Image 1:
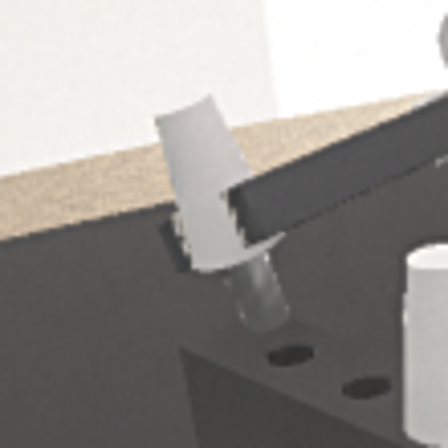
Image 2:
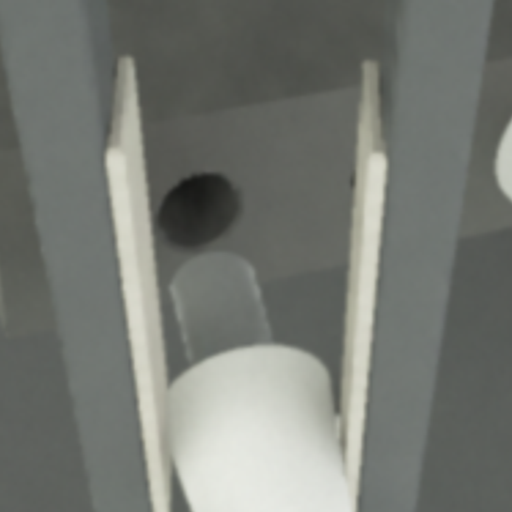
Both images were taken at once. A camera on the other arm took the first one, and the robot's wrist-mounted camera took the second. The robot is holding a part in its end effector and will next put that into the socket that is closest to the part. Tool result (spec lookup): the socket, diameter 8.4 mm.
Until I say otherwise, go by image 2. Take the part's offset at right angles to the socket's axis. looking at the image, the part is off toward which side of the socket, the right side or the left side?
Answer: the left side
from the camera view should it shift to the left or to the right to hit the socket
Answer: to the right
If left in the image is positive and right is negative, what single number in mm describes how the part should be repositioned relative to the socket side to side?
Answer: -2.2 mm
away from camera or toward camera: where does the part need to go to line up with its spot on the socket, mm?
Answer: toward camera, 1.7 mm
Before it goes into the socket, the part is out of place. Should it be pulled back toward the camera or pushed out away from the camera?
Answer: Pulled back
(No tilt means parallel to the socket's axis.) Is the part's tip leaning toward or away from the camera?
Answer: It's leaning toward the camera.
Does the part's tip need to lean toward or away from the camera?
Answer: It needs to lean away from the camera.
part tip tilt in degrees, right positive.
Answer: 11.6
